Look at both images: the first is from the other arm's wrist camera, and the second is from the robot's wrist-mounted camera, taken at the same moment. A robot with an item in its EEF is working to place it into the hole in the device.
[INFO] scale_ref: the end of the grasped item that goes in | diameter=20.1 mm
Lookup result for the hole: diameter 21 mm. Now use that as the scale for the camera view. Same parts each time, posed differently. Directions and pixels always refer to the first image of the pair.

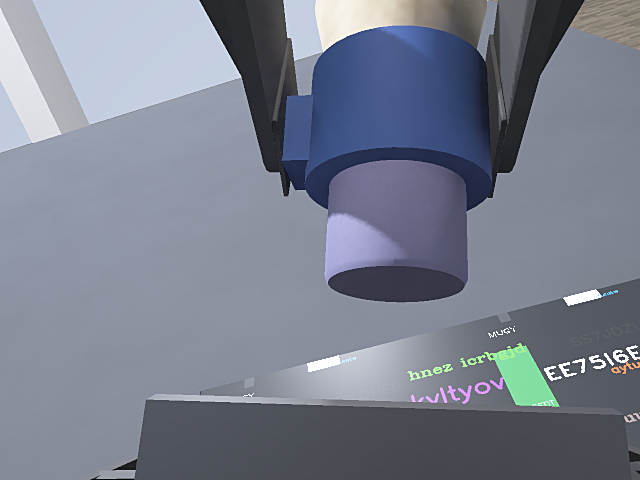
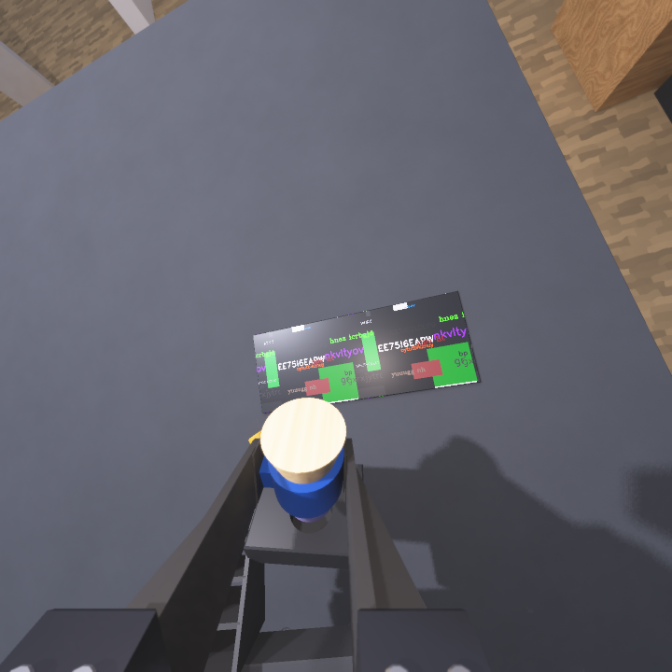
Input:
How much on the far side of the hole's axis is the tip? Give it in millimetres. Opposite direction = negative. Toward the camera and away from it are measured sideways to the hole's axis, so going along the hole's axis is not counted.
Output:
-3.3
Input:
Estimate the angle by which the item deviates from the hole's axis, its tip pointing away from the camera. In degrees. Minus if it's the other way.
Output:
+2
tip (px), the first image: [395, 285]
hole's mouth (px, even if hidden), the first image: [385, 418]
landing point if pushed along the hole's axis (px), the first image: [394, 415]

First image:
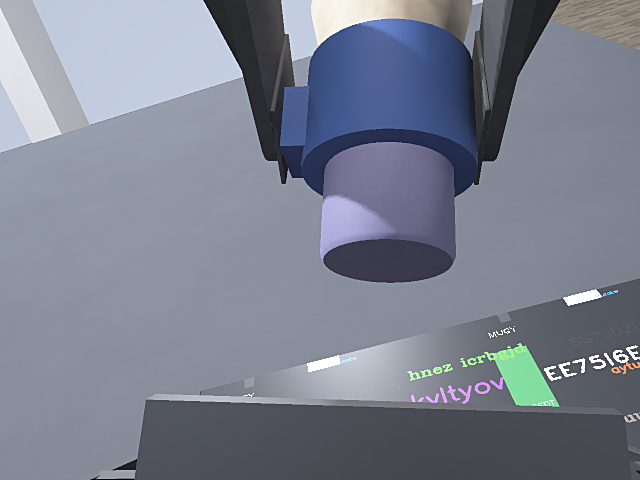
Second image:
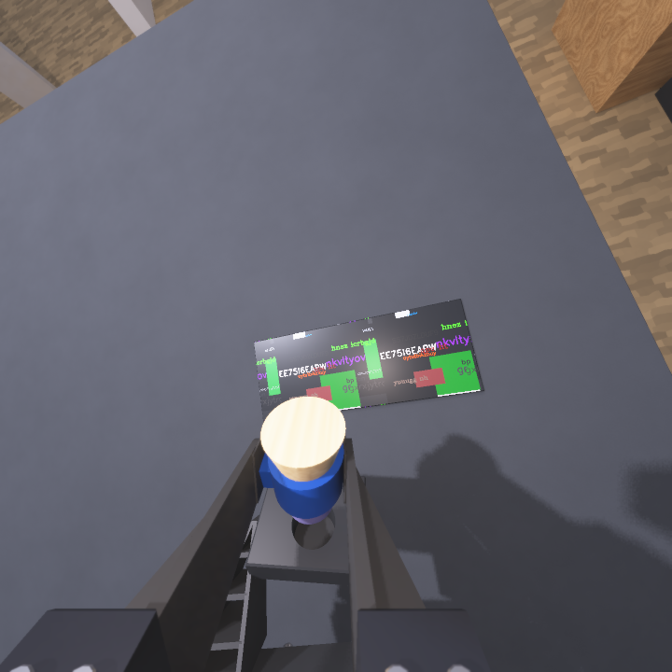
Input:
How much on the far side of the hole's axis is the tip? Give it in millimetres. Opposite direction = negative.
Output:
0.0
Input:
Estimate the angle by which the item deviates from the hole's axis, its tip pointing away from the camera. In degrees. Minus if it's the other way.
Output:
0
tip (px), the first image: [387, 262]
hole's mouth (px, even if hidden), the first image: [385, 418]
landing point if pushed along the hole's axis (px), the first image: [385, 418]
